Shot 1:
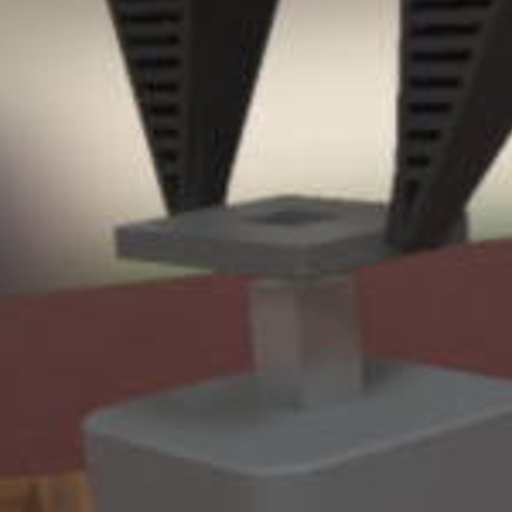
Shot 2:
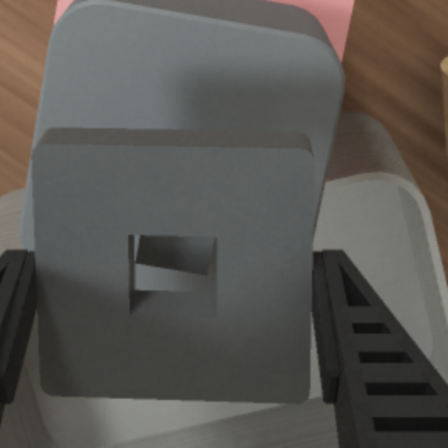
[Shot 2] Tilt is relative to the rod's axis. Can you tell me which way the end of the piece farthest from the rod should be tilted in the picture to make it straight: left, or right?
Right
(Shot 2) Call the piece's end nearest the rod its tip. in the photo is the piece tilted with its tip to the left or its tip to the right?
right
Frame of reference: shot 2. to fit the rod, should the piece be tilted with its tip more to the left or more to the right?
left
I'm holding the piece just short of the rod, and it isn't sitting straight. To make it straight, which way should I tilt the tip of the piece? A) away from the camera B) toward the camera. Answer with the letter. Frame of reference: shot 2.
A
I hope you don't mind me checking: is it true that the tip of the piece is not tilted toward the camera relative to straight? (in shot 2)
No
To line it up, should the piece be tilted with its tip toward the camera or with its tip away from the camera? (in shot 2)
Tilt it 2° with its tip away from the camera.
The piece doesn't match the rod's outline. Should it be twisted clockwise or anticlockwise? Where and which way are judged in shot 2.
clockwise
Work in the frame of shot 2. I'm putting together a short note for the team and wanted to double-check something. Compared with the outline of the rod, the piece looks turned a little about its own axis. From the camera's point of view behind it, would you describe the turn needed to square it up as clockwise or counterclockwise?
Clockwise
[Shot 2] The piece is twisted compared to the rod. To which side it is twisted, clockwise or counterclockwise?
Counterclockwise
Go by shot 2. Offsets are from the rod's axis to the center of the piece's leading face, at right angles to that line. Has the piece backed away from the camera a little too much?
No
